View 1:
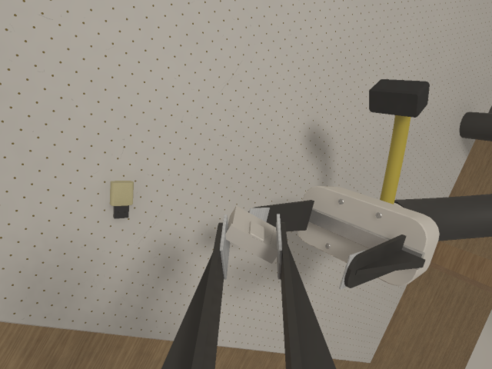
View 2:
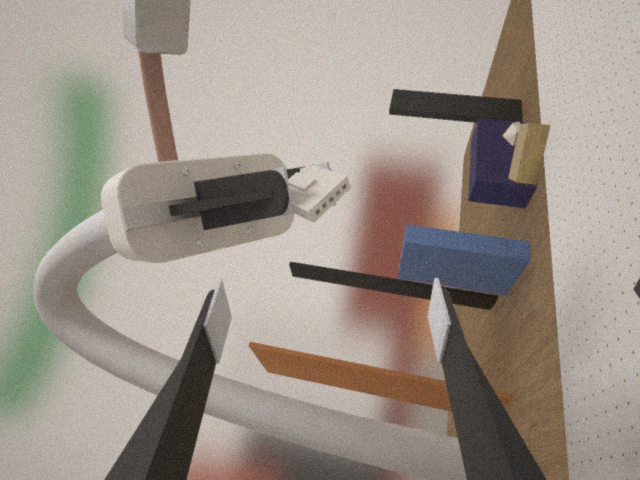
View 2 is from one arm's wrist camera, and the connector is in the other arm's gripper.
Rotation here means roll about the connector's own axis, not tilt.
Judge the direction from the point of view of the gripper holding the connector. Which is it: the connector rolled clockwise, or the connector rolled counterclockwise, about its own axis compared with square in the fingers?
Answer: Clockwise

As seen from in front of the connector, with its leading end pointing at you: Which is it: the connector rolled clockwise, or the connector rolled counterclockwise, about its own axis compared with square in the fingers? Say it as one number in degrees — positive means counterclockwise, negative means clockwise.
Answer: +32

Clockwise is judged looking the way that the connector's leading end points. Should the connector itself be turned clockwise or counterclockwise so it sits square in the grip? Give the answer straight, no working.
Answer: Counterclockwise

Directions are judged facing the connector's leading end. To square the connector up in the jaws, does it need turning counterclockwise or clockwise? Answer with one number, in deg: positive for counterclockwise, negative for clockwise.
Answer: -32

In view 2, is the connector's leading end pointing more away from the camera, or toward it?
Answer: Toward
